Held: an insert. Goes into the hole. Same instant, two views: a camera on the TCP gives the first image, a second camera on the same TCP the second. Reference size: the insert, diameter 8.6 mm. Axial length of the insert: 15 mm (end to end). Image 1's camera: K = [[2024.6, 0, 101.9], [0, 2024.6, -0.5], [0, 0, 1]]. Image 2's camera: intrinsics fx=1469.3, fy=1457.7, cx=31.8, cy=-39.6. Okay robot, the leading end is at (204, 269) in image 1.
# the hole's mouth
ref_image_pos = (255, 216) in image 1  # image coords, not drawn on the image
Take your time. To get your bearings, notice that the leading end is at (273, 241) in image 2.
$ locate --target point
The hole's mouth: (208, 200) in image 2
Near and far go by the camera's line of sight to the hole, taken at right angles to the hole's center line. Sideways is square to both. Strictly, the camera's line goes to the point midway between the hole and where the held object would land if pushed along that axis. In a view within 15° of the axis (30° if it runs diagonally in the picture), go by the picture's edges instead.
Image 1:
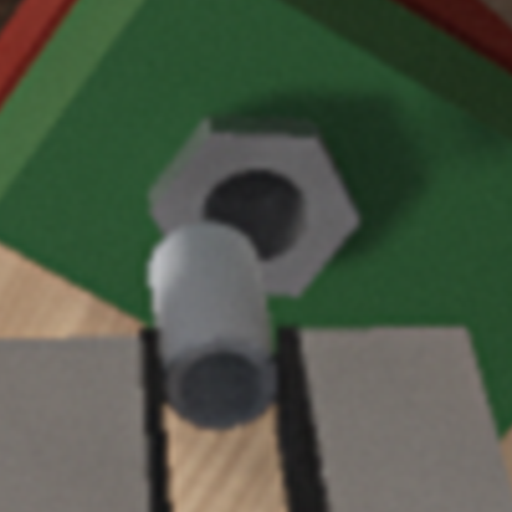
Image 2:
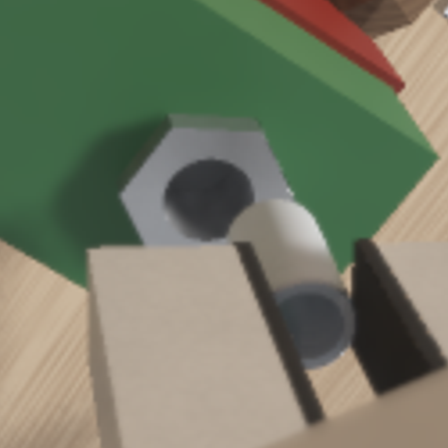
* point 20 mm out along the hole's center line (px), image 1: (278, 350)
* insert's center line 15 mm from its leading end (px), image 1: (221, 382)
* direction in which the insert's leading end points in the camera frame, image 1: [-0.03, -0.44, 0.90]
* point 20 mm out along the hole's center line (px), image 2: (244, 308)
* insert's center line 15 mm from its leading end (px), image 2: (305, 324)
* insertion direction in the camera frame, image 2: [-0.04, -0.31, 0.95]
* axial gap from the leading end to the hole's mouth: 8.3 mm
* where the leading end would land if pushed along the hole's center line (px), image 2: (256, 200)
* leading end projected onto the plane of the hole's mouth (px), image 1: (198, 216)
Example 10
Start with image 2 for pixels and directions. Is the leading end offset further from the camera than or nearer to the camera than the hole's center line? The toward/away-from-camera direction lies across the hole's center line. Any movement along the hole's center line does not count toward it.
further
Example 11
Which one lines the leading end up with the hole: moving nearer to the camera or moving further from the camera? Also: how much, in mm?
nearer, 1.7 mm
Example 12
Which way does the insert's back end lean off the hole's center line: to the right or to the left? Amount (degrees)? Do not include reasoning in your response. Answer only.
0 deg
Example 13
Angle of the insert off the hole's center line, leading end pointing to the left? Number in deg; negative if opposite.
0
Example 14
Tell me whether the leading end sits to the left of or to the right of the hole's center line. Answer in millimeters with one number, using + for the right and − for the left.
4.4
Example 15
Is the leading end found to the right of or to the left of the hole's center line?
right
